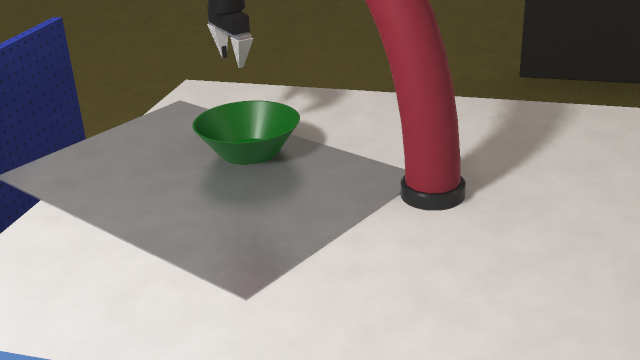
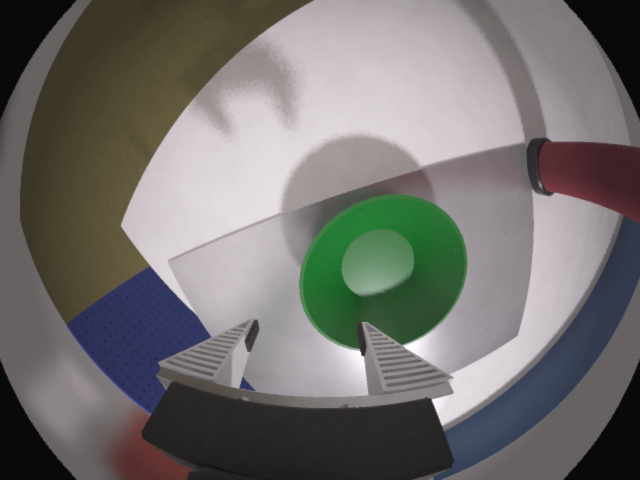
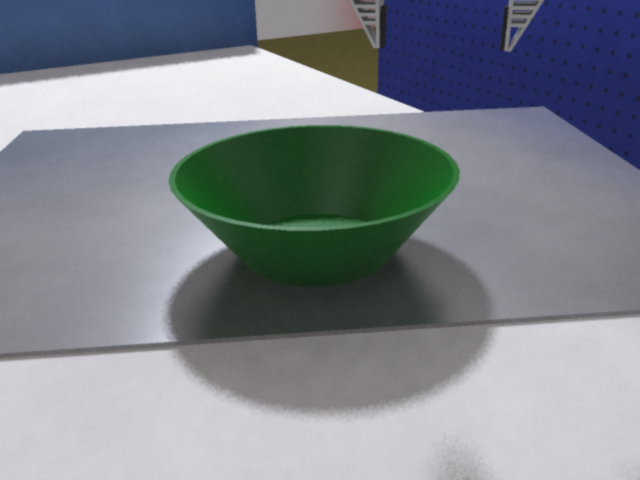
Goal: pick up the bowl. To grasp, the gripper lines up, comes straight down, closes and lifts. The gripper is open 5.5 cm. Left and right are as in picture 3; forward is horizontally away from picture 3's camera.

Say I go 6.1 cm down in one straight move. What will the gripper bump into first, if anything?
Nothing
